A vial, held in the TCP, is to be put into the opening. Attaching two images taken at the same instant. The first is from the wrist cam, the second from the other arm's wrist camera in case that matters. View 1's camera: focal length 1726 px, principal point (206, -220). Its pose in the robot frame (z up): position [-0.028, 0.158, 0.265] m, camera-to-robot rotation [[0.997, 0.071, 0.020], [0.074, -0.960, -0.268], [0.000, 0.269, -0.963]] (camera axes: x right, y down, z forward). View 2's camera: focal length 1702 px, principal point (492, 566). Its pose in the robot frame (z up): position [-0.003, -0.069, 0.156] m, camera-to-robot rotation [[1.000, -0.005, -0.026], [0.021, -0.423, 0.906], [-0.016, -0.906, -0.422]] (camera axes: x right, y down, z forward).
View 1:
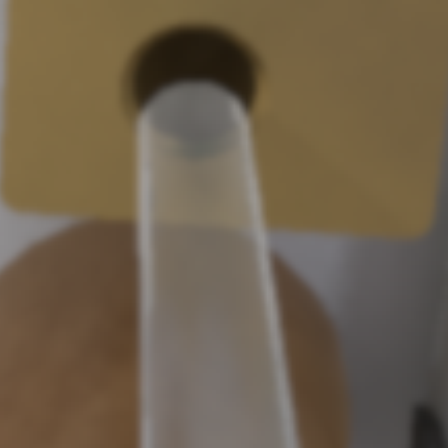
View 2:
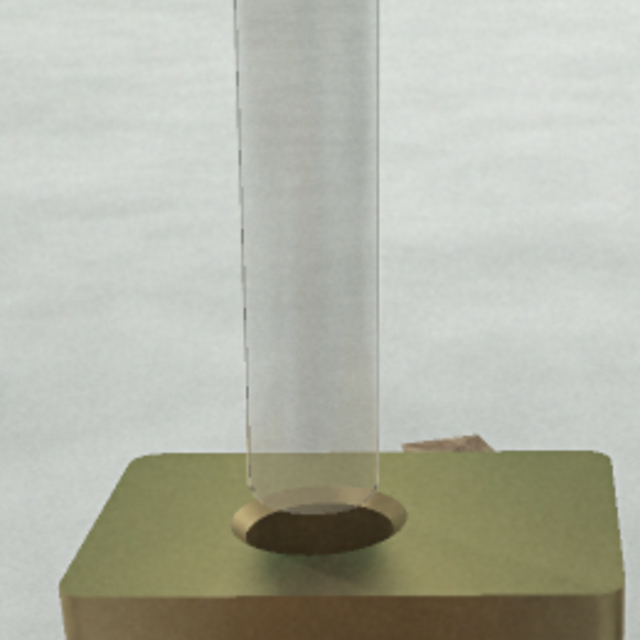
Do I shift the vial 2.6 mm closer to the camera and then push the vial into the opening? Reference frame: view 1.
No. Swing the vial's back end 3 degrees left, pivoting on its leading end. Then make that move, and slide it straight in.
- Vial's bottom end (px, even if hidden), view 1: (193, 128)
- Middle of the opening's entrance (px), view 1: (194, 91)
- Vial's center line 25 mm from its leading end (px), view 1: (203, 248)
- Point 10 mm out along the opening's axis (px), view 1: (194, 134)
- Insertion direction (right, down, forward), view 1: [0.00, -0.27, 0.96]
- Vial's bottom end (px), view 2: (314, 492)
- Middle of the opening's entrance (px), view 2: (319, 519)
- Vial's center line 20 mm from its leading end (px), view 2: (310, 274)
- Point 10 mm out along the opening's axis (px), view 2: (312, 417)
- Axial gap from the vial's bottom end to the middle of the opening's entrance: 3.8 mm
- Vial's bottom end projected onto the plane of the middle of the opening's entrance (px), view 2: (316, 530)
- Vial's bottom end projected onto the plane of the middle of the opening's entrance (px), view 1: (193, 112)
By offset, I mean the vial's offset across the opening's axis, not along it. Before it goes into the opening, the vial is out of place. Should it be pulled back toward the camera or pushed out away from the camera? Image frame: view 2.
Pushed out
